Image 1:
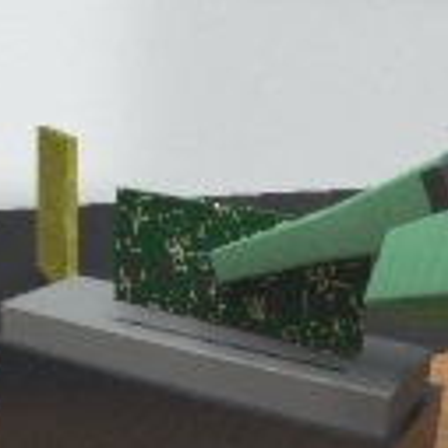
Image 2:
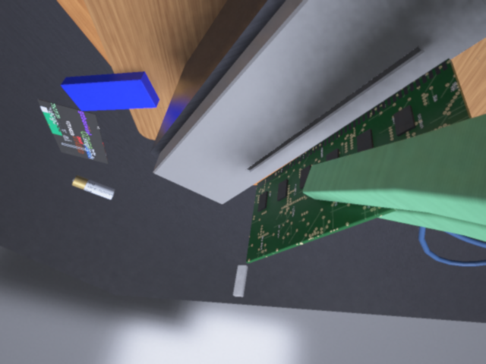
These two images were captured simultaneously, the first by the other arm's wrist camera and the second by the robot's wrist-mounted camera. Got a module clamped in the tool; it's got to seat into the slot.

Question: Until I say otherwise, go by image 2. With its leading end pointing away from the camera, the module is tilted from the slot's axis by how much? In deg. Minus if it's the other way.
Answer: 1
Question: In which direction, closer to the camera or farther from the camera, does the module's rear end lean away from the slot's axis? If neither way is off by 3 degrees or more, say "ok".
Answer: ok
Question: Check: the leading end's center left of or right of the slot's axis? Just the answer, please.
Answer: Right
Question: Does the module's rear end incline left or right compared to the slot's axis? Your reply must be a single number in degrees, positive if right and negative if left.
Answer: 1
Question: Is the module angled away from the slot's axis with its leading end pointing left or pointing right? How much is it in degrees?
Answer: 1 degree left
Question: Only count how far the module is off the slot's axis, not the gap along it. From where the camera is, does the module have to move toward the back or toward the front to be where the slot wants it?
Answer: back
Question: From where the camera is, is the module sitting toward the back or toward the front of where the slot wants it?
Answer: front
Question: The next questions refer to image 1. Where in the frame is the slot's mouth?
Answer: (218, 342)
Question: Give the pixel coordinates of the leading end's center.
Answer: (229, 327)
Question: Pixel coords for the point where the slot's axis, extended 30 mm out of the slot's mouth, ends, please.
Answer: (222, 259)
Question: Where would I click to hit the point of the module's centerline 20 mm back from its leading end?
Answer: (232, 270)
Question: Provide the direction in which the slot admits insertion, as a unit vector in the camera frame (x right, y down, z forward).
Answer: [-0.04, 0.95, 0.29]
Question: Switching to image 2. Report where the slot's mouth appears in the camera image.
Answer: (311, 126)
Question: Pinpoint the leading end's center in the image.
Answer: (328, 138)
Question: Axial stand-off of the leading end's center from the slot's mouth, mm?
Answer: 7.9 mm
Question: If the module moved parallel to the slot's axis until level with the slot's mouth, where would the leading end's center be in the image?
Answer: (328, 123)
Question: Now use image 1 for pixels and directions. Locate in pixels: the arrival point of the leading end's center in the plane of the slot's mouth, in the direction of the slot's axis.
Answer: (228, 349)
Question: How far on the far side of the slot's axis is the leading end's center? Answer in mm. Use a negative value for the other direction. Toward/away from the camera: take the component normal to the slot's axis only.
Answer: -6.2
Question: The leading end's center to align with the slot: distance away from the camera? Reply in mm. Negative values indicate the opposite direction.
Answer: 6.2
